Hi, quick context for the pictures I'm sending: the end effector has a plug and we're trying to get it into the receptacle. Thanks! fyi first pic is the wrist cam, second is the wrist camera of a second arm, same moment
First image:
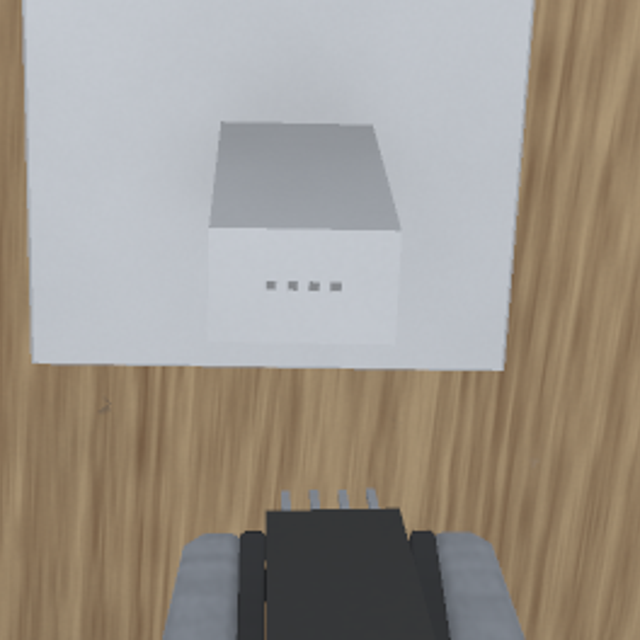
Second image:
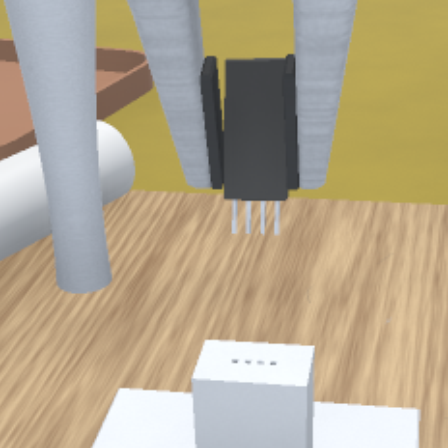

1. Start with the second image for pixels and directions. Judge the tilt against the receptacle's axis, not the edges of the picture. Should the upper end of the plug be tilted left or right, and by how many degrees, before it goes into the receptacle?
Left, 2 degrees
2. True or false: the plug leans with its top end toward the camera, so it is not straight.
False
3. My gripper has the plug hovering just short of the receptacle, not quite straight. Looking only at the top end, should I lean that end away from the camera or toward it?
Toward the camera.
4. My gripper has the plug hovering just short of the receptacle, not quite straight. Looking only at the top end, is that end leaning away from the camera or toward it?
Away from the camera.
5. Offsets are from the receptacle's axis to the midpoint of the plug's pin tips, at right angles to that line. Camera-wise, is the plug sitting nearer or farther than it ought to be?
nearer
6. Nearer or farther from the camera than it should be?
nearer
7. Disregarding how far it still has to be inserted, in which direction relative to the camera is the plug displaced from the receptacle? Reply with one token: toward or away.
toward
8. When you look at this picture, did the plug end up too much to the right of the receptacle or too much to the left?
right
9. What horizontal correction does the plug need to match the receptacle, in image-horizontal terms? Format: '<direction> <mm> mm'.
left 0.8 mm
